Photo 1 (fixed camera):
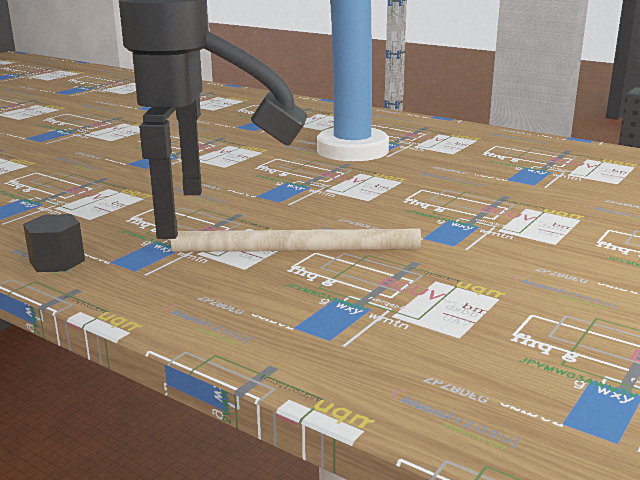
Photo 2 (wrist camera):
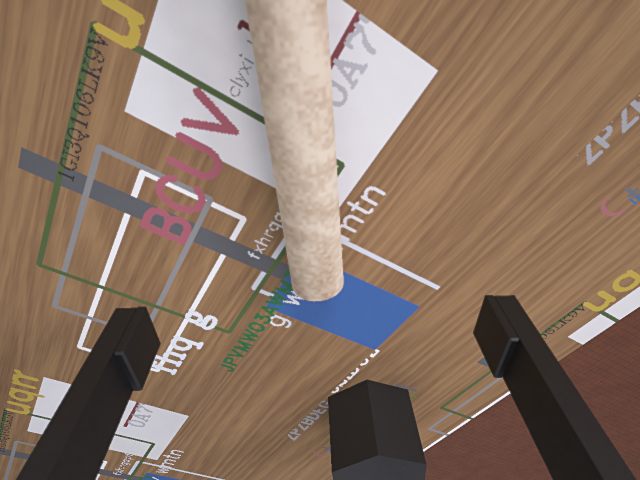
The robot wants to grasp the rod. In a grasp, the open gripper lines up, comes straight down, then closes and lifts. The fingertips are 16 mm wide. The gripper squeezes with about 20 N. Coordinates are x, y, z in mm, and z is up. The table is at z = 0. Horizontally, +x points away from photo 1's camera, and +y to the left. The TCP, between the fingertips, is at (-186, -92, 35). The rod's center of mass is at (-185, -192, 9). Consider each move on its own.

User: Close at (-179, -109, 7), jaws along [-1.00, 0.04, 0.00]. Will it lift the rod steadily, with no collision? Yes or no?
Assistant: Yes

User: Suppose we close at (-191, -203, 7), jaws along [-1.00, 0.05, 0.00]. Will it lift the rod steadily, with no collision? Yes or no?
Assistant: Yes

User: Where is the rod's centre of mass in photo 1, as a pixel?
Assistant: (296, 240)

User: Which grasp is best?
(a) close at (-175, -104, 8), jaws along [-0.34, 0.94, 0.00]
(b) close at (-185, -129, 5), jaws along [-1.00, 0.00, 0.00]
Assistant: (b)

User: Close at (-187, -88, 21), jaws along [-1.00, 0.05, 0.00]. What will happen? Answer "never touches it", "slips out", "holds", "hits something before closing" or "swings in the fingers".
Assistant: never touches it

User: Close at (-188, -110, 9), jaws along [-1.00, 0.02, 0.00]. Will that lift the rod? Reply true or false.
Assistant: true
